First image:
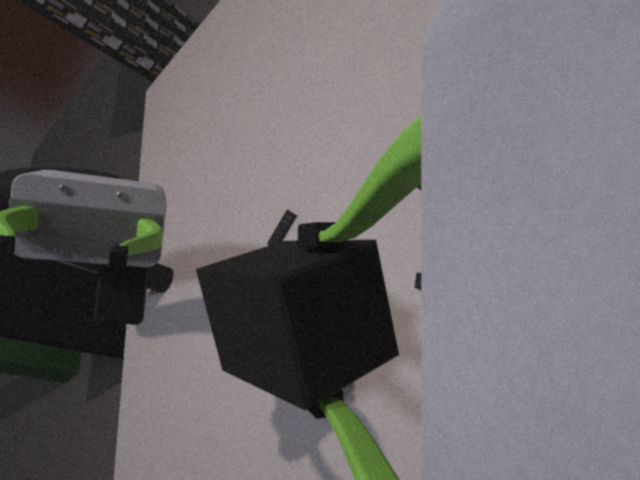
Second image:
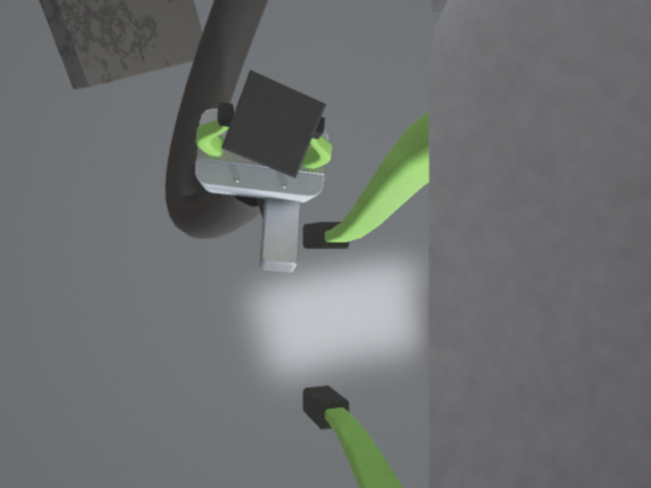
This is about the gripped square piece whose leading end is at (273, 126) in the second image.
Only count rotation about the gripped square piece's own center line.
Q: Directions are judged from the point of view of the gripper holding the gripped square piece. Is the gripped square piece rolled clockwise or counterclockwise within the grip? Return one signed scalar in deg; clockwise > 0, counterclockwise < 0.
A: -15
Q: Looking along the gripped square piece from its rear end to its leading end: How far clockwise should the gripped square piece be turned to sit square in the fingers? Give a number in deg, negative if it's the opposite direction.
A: 15
